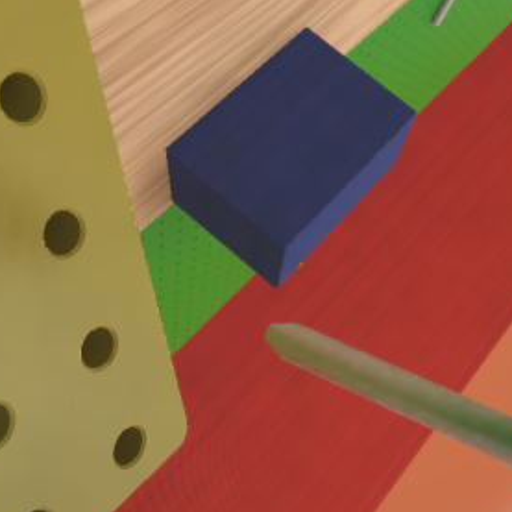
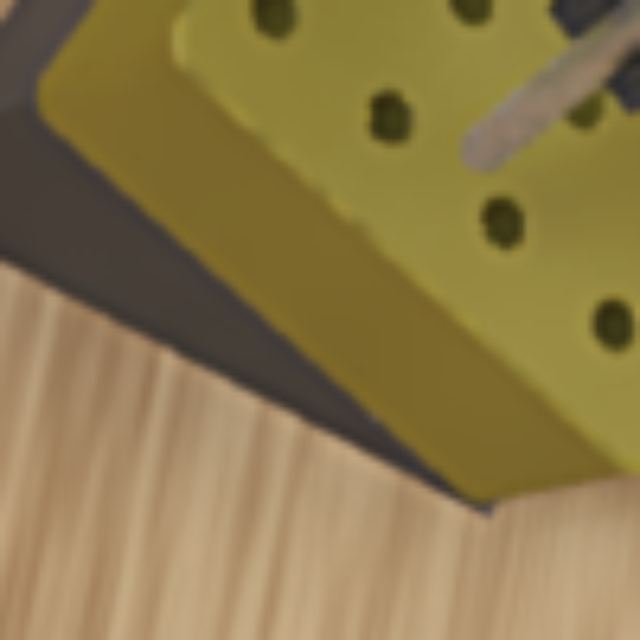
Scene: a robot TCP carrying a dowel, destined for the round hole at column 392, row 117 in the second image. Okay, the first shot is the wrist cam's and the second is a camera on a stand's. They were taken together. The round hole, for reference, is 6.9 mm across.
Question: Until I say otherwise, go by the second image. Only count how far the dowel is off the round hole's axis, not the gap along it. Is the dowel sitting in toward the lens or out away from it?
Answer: in

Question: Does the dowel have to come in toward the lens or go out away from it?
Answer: out

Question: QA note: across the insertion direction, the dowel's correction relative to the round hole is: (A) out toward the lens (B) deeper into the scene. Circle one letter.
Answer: B

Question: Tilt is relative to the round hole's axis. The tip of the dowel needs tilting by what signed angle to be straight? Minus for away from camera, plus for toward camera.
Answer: +4°

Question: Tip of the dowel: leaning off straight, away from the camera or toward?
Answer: Away

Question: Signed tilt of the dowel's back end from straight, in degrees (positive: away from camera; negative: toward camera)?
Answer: -4°

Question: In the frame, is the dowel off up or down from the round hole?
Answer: down

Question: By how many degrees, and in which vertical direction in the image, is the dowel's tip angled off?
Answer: 10° down
